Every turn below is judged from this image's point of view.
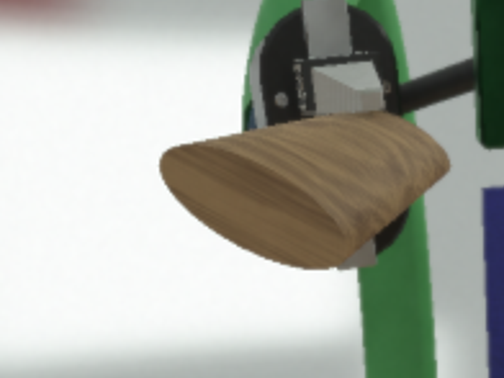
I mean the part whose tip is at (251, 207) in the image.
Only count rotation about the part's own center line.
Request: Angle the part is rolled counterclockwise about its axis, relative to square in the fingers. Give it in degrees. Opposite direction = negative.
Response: -31

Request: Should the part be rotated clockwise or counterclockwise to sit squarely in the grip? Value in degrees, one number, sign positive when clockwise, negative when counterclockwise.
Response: -31

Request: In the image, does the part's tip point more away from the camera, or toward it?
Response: toward
